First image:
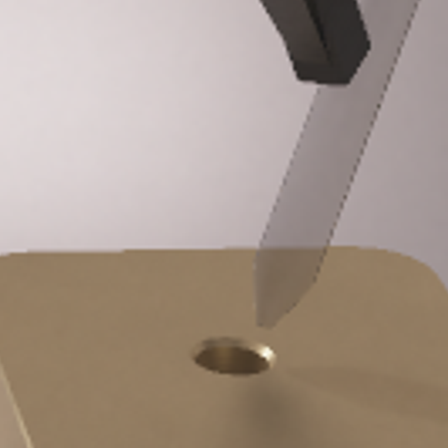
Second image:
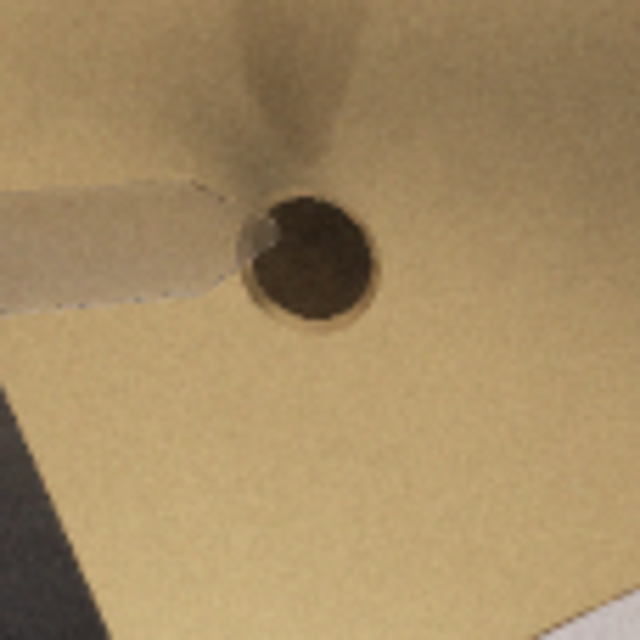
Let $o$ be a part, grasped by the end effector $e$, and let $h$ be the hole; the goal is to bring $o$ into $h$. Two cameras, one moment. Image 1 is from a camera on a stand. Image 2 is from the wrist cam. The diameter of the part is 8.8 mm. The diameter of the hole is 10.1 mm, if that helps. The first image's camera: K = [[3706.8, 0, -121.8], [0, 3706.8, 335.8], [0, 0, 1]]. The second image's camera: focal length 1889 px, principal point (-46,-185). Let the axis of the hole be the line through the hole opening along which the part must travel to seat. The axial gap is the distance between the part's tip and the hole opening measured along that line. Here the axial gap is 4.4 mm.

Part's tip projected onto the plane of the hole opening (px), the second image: (284,218)
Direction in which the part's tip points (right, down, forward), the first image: [-0.35, 0.93, -0.08]
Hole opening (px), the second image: (307,261)

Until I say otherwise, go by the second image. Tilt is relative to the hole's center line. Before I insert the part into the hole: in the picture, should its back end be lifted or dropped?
Dropped
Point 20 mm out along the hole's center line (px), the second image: (232,330)
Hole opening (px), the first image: (232,356)
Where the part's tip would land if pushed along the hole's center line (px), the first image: (260,356)
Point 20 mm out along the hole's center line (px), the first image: (245,222)
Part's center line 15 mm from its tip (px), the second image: (113,244)
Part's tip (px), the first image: (263,327)

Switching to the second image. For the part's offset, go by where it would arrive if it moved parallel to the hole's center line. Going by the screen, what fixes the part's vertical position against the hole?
Bring it lower

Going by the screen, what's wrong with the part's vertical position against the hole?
It's high

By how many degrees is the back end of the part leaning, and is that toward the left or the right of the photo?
34°, toward the left.

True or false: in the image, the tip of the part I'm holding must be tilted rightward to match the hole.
False
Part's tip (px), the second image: (268,230)
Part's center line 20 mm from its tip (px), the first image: (313,192)
